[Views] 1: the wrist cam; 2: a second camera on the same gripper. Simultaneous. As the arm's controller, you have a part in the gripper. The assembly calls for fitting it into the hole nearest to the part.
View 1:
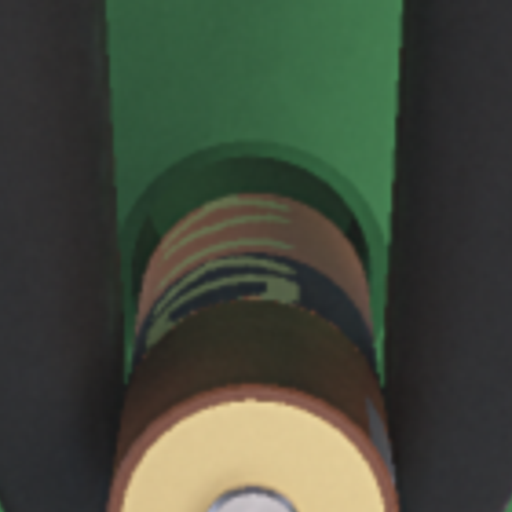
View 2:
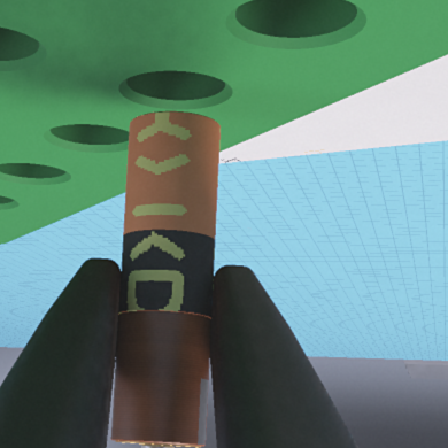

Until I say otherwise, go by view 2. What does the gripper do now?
It's lined up and straight, so push it straight in.
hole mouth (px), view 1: [251, 282]
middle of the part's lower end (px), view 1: [254, 307]
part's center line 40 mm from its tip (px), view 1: [253, 476]
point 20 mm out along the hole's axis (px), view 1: [251, 356]
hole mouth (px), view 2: [175, 91]
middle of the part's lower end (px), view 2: [175, 124]
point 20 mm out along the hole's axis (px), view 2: [168, 215]
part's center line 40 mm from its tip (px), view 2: [161, 378]
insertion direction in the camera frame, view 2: [0.06, -0.99, 0.12]
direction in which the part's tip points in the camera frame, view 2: [0.06, -0.99, 0.12]
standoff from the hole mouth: 0.52 cm
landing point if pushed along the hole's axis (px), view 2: [176, 92]
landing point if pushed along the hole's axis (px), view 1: [254, 289]
